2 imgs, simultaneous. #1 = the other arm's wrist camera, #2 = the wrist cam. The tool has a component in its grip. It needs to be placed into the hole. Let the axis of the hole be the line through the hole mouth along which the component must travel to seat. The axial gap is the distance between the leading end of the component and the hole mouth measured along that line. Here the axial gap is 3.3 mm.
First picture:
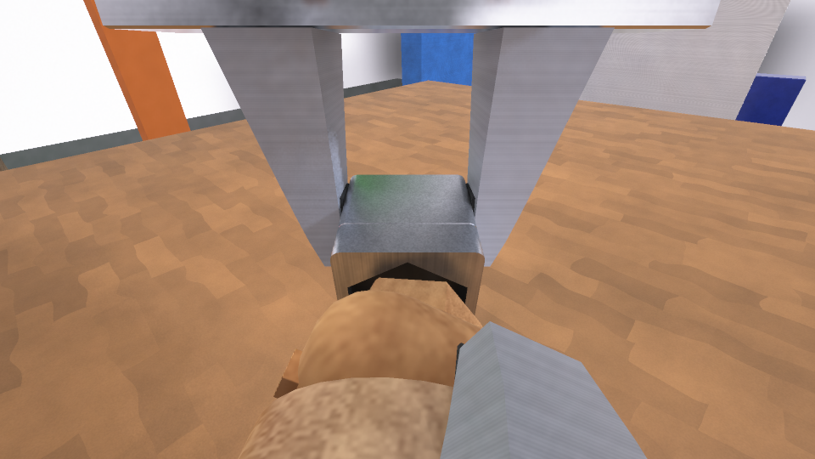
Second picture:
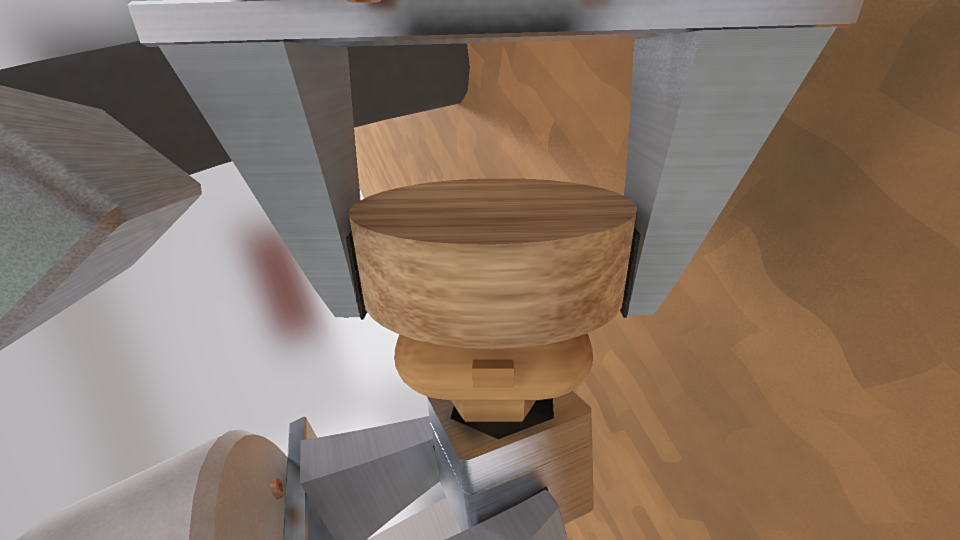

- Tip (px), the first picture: [416, 317]
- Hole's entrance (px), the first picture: [407, 310]
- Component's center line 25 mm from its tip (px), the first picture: [392, 444]
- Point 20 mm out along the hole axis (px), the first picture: [407, 399]
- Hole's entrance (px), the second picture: [503, 399]
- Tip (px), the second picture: [493, 387]
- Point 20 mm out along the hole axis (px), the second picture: [496, 330]
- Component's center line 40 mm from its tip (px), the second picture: [491, 245]
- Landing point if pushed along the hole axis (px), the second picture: [494, 397]
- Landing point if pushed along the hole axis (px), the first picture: [416, 305]
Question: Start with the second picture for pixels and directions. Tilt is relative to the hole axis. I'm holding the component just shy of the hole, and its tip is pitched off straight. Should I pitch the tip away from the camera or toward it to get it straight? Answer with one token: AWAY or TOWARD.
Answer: TOWARD
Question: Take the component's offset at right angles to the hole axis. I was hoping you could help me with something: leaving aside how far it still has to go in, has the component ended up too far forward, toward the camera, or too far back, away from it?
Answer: back
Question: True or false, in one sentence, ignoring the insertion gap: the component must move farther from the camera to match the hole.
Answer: False, it must not move farther from the camera.
